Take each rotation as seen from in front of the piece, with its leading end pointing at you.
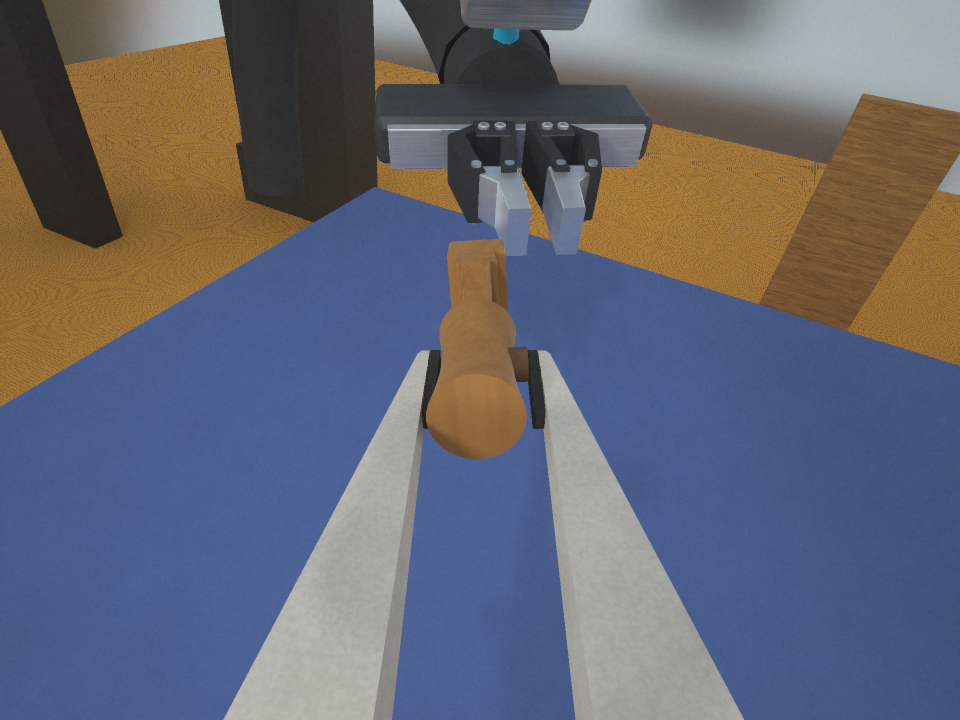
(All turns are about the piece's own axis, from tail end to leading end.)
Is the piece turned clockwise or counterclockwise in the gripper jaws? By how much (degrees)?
3° clockwise
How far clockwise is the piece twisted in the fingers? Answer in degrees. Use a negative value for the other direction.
3
